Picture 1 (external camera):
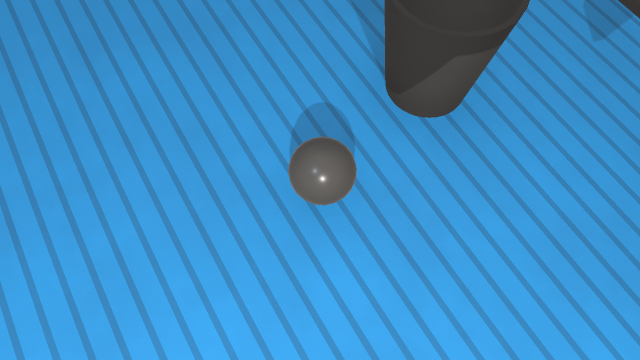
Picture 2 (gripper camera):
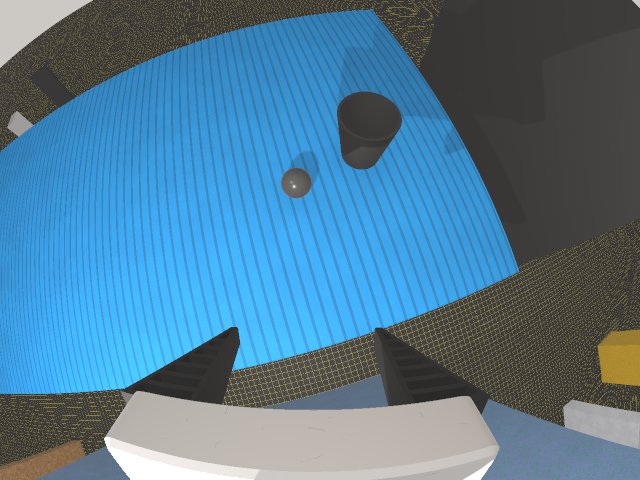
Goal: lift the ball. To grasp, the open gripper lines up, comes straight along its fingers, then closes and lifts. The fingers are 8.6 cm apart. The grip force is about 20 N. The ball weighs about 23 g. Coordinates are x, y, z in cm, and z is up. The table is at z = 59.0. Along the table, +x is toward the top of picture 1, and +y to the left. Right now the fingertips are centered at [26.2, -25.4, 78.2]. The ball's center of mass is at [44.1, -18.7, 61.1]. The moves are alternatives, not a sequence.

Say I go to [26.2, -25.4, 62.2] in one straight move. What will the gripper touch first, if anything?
Nothing

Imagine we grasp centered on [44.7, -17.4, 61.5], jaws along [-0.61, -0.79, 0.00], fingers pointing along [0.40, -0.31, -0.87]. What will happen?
It's held firmly, and lifts cleanly.
